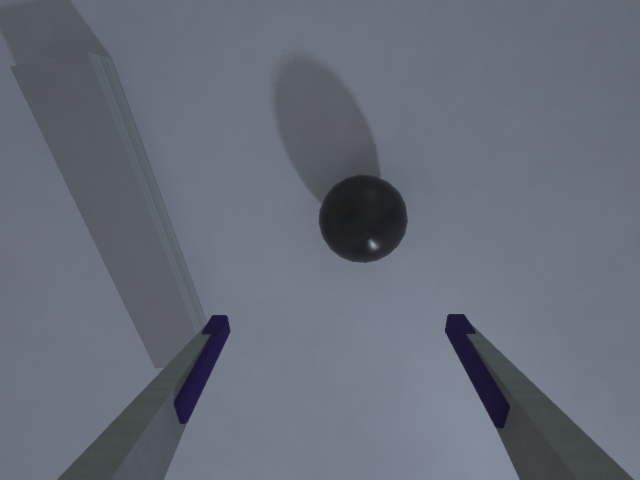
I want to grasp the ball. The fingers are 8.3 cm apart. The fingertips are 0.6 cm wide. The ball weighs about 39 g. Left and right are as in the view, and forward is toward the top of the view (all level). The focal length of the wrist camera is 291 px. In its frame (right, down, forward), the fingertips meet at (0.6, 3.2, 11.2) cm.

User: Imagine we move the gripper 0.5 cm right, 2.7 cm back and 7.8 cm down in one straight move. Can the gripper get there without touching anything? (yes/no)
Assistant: yes

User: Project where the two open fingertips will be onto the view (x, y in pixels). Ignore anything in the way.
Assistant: (278, 280) and (403, 279)

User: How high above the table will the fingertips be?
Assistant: 1.7 cm

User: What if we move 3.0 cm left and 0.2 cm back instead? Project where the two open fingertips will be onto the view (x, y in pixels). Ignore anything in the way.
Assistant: (156, 326) and (366, 325)

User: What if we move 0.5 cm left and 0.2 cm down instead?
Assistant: (217, 320) and (429, 319)
